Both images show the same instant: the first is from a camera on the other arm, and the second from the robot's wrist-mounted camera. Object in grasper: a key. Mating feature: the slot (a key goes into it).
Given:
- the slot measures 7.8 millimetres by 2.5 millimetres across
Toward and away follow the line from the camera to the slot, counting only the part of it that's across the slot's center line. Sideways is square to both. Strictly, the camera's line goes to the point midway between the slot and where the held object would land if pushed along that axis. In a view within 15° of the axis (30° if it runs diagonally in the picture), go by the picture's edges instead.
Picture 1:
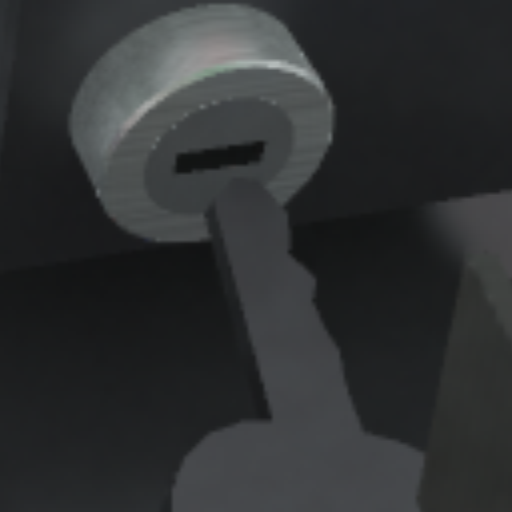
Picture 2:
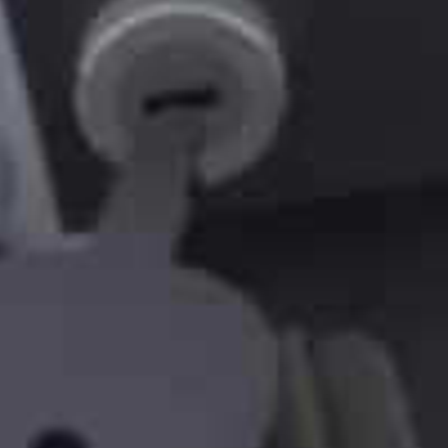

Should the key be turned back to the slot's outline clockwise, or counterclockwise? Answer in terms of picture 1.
counterclockwise
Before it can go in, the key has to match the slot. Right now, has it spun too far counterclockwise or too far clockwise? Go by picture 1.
clockwise
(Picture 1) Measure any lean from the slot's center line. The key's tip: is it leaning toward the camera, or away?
away
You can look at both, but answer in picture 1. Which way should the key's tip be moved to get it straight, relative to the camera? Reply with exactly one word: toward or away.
toward
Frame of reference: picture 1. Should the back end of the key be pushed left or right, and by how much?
Right, 10°
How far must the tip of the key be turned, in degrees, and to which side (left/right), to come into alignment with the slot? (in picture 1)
10 degrees, left
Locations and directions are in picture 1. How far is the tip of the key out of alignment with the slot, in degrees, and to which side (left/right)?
10 degrees, right
